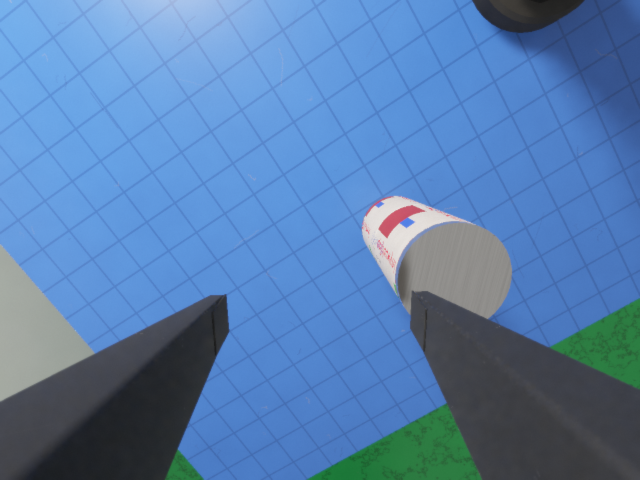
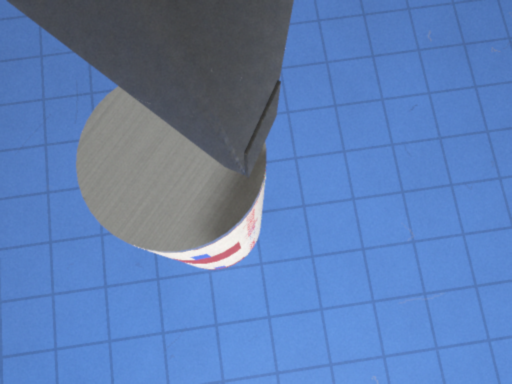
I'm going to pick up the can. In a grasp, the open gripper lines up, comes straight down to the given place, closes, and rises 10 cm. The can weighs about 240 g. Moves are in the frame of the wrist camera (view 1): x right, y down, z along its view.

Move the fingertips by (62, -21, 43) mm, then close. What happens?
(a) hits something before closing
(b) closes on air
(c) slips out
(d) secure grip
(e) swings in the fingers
d

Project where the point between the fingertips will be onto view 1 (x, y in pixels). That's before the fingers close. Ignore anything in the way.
(432, 257)

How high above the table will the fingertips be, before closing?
102 mm

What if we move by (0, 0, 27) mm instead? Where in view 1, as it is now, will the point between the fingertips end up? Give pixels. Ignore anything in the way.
(319, 300)

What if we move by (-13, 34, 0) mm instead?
(289, 390)

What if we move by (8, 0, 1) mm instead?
(338, 310)

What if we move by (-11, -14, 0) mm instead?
(294, 279)
